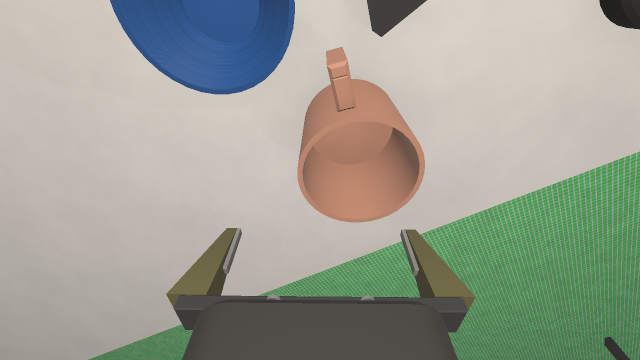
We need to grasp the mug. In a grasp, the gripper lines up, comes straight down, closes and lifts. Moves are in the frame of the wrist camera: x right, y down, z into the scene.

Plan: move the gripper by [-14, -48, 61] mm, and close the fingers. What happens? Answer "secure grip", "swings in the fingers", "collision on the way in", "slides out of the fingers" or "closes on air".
secure grip

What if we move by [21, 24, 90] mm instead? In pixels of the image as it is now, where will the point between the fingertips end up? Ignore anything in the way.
[345, 239]

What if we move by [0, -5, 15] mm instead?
[320, 218]

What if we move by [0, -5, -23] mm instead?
[321, 229]

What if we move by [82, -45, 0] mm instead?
[473, 146]
